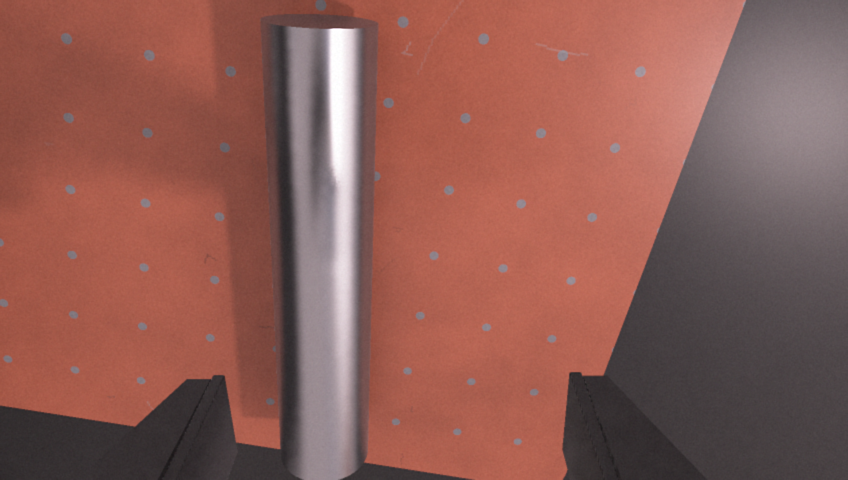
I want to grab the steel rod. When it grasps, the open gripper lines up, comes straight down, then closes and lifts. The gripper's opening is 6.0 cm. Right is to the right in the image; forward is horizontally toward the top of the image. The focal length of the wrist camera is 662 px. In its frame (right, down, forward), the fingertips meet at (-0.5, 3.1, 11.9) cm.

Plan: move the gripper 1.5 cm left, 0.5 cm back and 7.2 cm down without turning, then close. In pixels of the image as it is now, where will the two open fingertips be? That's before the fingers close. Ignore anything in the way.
(248, 260) and (461, 258)

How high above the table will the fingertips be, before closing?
1.1 cm

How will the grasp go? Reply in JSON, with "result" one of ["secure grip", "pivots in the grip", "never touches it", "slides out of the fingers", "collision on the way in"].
{"result": "secure grip"}

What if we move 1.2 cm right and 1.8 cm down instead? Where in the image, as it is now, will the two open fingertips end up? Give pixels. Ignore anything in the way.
(312, 356) and (605, 353)

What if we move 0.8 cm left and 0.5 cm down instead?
(197, 396) and (518, 393)

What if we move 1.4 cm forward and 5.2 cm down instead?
(280, 228) and (528, 225)

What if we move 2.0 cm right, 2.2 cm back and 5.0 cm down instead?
(368, 356) and (597, 354)

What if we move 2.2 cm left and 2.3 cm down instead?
(159, 341) and (442, 338)

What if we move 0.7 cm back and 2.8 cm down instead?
(269, 356) and (538, 353)

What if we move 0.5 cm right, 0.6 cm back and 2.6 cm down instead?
(291, 357) and (564, 355)
